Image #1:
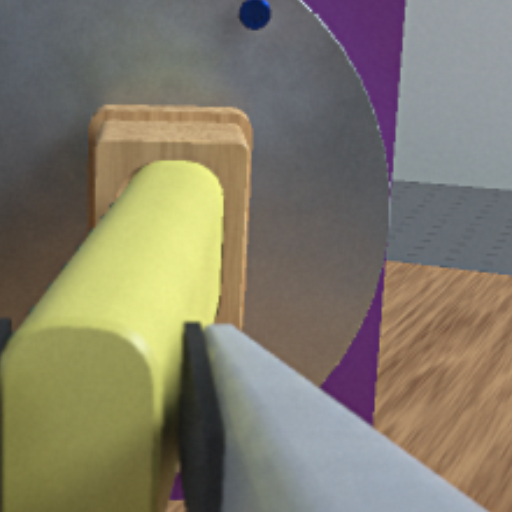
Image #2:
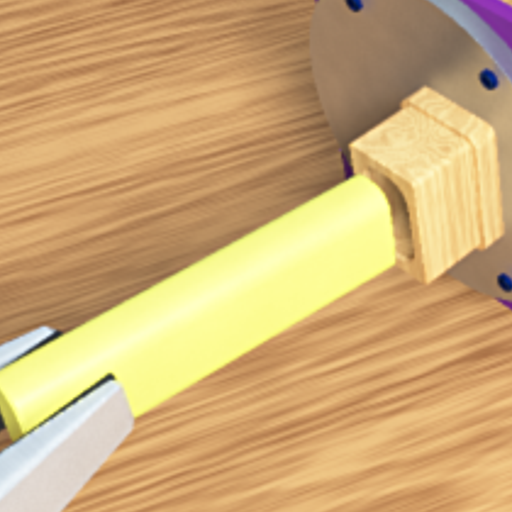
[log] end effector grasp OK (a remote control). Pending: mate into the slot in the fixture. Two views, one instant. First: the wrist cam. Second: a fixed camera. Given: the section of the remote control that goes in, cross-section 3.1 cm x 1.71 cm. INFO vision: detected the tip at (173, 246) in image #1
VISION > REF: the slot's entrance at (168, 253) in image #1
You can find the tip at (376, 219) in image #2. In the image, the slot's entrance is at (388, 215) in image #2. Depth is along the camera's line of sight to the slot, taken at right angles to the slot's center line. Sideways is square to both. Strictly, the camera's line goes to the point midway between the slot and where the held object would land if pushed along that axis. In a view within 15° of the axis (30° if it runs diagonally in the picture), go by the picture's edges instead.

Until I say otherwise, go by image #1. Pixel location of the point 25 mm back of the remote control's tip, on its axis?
(160, 277)
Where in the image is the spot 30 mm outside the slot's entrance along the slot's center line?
(170, 296)
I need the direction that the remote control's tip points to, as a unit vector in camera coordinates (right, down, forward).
[0.14, -0.25, 0.96]
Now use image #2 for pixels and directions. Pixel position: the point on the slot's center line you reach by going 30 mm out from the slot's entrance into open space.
(309, 272)
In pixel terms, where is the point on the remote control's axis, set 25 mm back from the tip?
(304, 260)
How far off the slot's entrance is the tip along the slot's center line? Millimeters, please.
5 mm
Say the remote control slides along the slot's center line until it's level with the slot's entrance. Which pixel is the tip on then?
(389, 210)
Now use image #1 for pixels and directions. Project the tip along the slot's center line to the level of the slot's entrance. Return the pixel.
(173, 240)
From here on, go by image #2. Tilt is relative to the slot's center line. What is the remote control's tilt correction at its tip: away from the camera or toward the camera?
The tip needs 3° away from the camera.
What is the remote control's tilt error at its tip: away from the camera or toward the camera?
The tip is off by 3° toward the camera.
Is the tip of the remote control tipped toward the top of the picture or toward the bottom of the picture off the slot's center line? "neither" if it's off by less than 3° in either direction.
down
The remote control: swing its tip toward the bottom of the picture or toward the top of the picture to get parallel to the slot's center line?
up
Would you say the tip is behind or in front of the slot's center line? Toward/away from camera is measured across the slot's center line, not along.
in front
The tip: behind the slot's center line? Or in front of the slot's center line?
in front
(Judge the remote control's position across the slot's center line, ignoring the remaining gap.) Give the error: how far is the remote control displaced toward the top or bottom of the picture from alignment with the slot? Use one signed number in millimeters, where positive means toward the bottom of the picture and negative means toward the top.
-1 mm
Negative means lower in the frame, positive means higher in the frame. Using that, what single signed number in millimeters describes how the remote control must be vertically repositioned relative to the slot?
-1 mm
